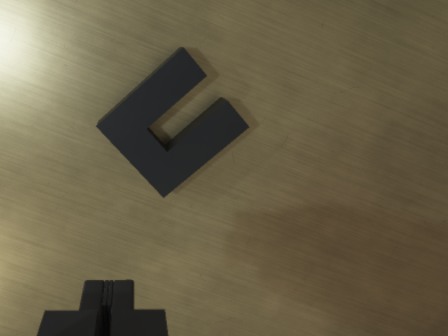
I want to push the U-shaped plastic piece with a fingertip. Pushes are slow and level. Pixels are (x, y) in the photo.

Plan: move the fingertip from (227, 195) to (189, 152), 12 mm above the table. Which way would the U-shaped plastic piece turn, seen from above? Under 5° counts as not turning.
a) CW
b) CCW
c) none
c
